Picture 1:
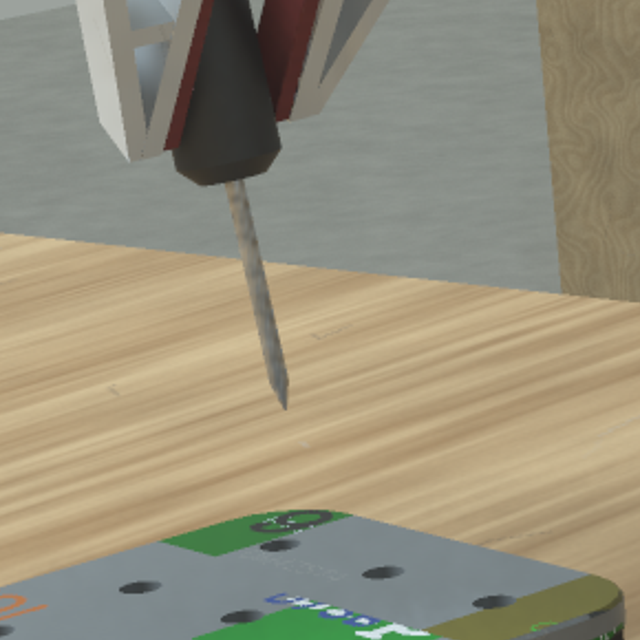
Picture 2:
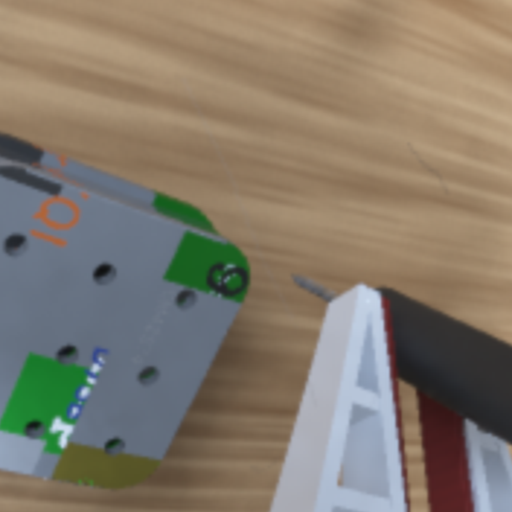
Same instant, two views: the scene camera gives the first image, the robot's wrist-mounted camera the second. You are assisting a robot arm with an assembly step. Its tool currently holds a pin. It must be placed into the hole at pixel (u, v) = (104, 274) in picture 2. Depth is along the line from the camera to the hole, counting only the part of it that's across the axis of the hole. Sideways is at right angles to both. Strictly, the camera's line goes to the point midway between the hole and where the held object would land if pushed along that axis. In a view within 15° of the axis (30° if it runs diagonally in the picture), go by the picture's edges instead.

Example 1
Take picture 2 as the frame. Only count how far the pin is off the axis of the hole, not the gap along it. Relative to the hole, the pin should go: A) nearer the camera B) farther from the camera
A
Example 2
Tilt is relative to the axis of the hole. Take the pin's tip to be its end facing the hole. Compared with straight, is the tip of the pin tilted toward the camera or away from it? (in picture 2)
The tip is tilted 6° away from the camera.
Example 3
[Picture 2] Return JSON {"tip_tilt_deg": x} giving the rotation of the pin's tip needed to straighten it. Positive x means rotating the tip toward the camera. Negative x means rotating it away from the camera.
{"tip_tilt_deg": 6}
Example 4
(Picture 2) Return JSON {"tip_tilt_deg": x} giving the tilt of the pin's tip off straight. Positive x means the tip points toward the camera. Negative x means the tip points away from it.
{"tip_tilt_deg": -6}
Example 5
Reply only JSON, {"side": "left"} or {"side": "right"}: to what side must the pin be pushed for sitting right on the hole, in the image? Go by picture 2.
{"side": "left"}
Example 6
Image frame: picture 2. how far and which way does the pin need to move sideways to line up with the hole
24 mm left
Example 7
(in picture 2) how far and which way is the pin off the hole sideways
24 mm right
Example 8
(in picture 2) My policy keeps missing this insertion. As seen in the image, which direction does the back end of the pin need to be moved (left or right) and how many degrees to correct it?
Left, 7 degrees
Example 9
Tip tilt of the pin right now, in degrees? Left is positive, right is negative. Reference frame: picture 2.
+7°
